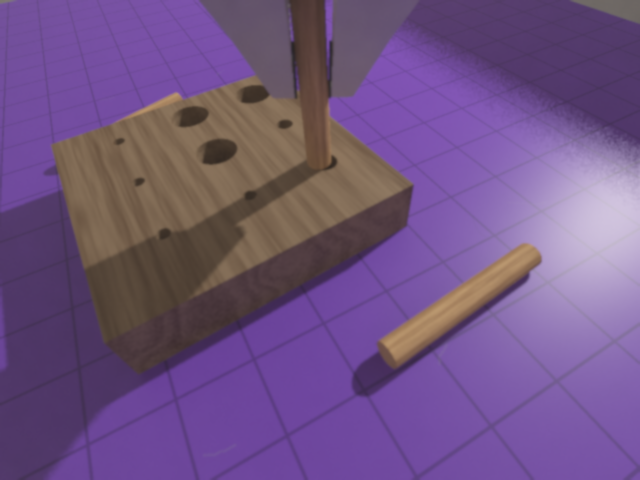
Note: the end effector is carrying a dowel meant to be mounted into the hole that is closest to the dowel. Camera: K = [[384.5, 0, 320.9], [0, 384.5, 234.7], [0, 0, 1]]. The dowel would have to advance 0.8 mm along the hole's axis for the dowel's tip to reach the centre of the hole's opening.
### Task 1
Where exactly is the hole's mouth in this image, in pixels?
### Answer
(324, 161)

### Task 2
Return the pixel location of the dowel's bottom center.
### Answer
(318, 160)

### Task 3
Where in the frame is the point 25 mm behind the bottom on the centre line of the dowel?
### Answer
(314, 105)

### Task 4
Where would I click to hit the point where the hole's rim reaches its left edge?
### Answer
(311, 162)

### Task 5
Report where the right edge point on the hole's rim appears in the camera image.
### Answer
(337, 160)

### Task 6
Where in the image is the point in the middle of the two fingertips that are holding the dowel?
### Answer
(312, 93)

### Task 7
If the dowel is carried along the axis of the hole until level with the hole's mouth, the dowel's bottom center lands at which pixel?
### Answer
(319, 162)

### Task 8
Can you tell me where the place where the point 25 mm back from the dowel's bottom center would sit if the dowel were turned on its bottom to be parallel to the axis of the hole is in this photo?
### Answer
(314, 98)

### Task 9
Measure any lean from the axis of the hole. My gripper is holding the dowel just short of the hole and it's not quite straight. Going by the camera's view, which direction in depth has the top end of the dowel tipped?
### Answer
Toward the camera

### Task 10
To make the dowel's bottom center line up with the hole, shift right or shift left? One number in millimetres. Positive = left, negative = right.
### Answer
-2.0

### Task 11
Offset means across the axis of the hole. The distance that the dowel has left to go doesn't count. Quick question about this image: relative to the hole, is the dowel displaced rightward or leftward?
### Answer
It's displaced leftward.
